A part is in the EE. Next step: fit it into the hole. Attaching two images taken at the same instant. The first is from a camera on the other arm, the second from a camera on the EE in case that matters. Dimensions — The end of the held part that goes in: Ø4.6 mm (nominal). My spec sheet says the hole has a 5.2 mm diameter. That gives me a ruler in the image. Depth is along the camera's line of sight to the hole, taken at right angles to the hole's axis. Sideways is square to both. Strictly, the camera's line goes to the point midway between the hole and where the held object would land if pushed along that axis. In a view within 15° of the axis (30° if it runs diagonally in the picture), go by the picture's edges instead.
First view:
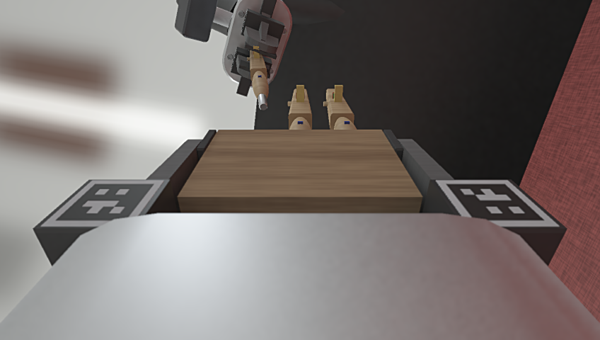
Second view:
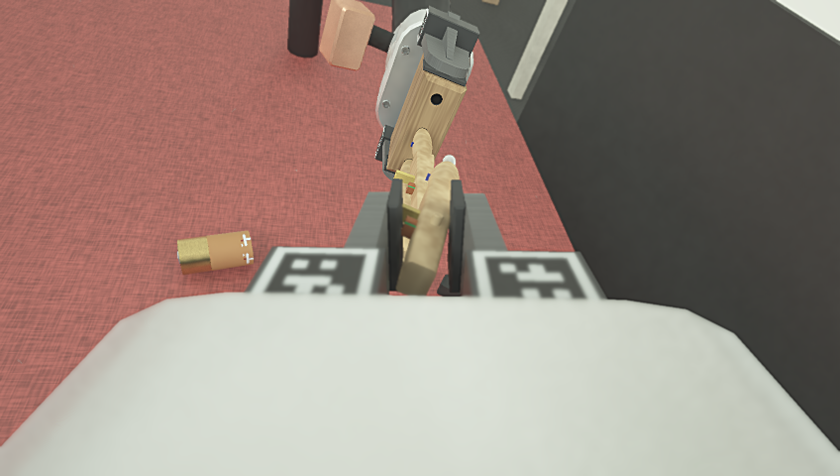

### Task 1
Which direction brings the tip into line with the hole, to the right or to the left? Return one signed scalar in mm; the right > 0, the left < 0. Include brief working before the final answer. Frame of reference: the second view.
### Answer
Tip at (449, 160), hole at (436, 99)
Gap along the axis ≈ 61.7 mm
Pushed straight in, it lands at (443, 99)
Its miss has a component of 6.8 px to the right
Scale that way ≈ 2.14 px/mm
Offset = 6.8 / 2.14 = 3.2 mm
=> -3.2
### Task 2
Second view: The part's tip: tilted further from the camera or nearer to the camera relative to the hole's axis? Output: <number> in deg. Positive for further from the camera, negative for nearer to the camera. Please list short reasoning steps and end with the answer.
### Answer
Tip at (449, 160)
50 mm back along its center line: (435, 210)
If it were straight, that would be at (458, 248)
The difference has a component of 35.7 px nearer to the camera
At about 3.08 px/mm, that's 35.7 / 3.08 = 11.6 mm
Its back end leans asin(11.6 / 50) = 13° that way, so its tip points further from the camera
=> 13
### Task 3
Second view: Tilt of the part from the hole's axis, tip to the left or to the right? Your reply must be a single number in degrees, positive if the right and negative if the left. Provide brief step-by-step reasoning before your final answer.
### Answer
Tip at (449, 160)
50 mm back along its center line: (435, 210)
If it were straight, that would be at (458, 248)
The difference has a component of 19.2 px to the left
At about 3.83 px/mm, that's 19.2 / 3.83 = 5.0 mm
Its back end leans asin(5.0 / 50) = 6° that way, so its tip points to the right
=> 6
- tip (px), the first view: (263, 107)
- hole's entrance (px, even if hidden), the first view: (248, 153)
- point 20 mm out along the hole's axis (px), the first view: (255, 131)
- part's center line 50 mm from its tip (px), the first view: (257, 69)
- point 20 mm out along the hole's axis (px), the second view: (437, 115)
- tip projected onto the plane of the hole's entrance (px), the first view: (245, 160)
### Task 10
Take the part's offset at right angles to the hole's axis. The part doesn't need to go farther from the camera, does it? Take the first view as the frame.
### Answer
No, it doesn't.
